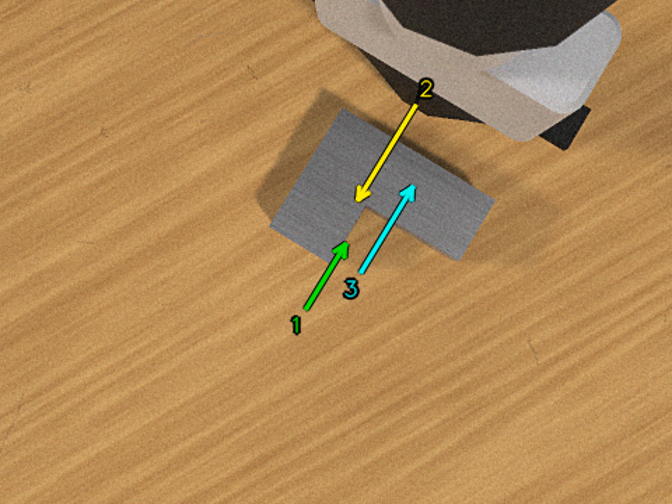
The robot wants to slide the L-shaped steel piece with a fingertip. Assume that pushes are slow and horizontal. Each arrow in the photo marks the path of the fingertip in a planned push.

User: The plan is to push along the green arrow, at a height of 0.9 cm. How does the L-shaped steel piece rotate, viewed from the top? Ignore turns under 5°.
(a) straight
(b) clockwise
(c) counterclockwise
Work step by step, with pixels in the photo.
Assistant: The push goes from (306, 308) to (345, 244).
In the photo, it goes mostly up.
The center of mass is at (376, 195).
The push's line passes through the center of mass.
Pushing up, through the center of mass, slides it with almost no turn.
Answer: a
